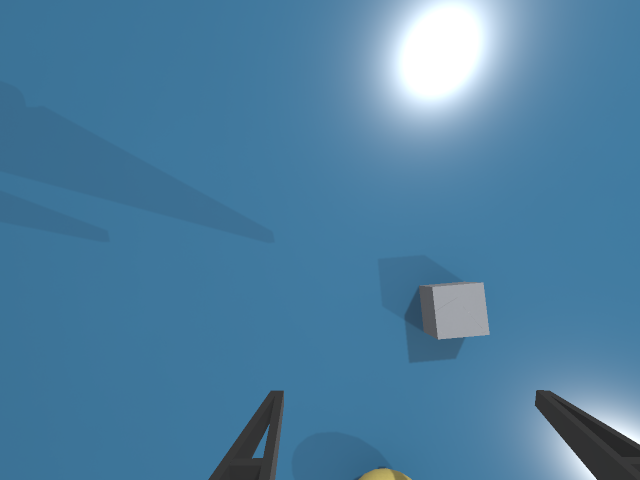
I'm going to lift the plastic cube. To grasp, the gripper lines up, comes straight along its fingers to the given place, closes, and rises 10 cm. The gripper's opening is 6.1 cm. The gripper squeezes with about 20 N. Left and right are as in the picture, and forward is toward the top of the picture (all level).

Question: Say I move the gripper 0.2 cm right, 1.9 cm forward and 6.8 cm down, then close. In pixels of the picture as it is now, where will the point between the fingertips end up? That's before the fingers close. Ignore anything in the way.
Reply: (375, 300)

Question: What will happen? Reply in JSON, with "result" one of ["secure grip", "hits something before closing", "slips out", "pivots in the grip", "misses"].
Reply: {"result": "hits something before closing"}

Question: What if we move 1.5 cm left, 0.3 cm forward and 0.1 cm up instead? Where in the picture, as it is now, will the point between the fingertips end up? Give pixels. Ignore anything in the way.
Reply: (348, 387)

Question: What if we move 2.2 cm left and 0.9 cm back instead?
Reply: (318, 434)
